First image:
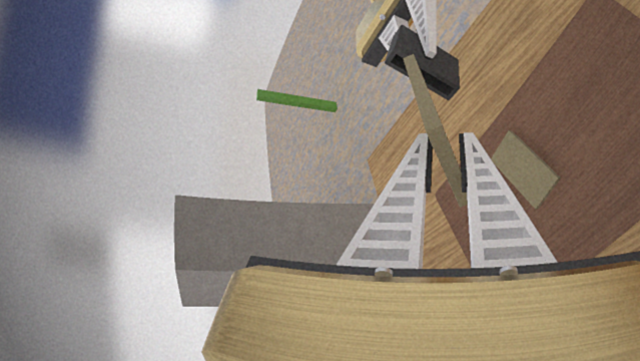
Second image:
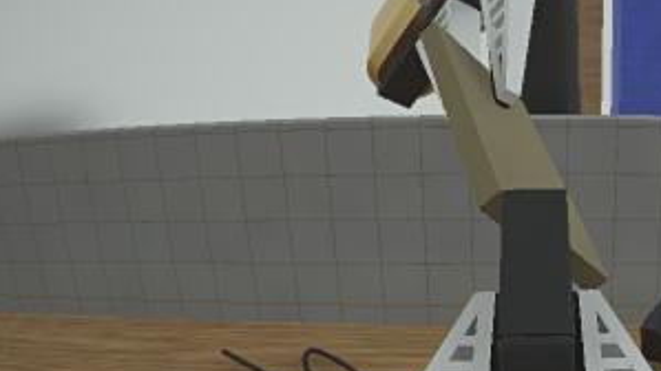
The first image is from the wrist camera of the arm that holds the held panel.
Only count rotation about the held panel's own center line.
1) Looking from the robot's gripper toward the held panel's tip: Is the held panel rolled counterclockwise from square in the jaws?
yes
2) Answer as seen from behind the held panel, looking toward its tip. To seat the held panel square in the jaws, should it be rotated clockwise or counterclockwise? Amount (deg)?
clockwise, 18°
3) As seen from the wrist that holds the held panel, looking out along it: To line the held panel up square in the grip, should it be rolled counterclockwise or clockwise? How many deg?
clockwise, 18°
